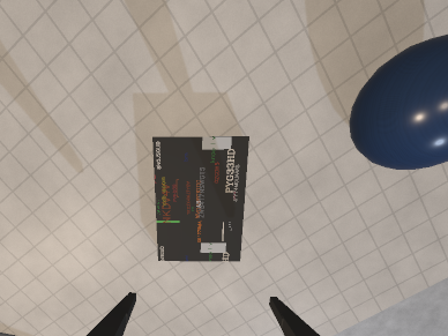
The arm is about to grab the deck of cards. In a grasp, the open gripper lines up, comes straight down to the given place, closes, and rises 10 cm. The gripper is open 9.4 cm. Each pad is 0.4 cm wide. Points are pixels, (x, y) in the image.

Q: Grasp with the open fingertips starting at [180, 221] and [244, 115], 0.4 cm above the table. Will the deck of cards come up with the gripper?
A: No.
